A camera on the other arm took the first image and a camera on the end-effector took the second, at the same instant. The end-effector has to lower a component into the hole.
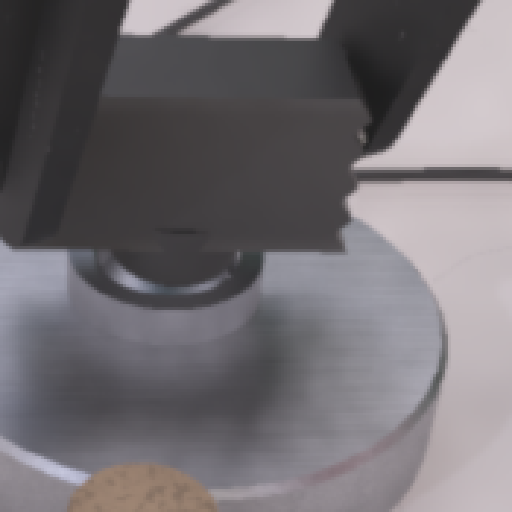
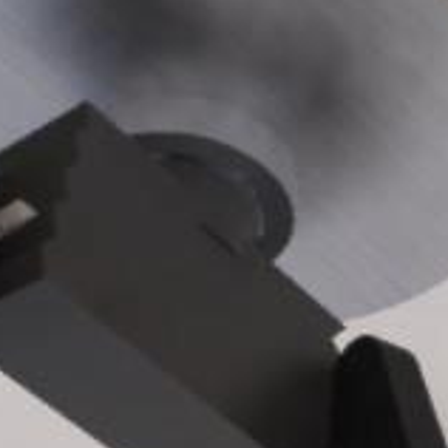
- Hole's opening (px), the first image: (166,250)
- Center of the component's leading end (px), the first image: (172,251)
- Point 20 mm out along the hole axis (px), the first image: (174,126)
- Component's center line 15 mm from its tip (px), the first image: (180,159)
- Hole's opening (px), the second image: (180,211)
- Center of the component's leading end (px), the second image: (179,208)
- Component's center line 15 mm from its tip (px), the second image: (158,307)
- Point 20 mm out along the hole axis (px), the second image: (153,347)
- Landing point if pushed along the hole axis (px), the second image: (179,206)
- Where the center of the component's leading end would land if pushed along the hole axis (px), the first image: (171,252)
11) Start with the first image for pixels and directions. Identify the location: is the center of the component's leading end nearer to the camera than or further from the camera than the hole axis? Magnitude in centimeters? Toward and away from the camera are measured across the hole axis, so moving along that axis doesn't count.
0.05 cm nearer
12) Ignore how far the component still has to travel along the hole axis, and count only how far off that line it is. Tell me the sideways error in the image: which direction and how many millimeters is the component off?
Right, 0.8 mm
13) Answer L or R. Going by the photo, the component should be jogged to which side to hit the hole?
L
